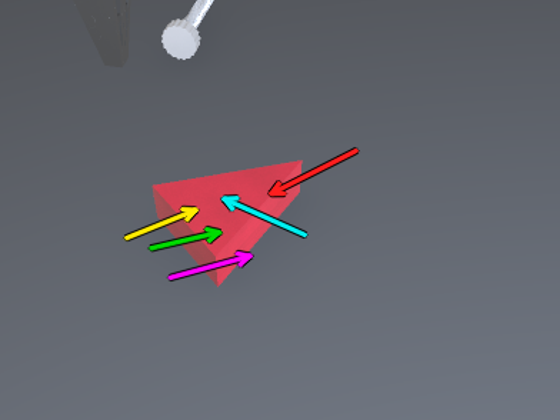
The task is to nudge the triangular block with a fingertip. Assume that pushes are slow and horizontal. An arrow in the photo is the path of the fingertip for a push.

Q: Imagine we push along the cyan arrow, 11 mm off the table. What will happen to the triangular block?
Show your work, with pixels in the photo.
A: The push goes from (305, 234) to (224, 198).
In the photo, it goes mostly left.
The center of mass is at (225, 214).
The push's line passes above the center of mass.
Pushing left, above the center of mass, turns it counterclockwise.
Answer: It slides, and turns counterclockwise by about 40° (seen from above).
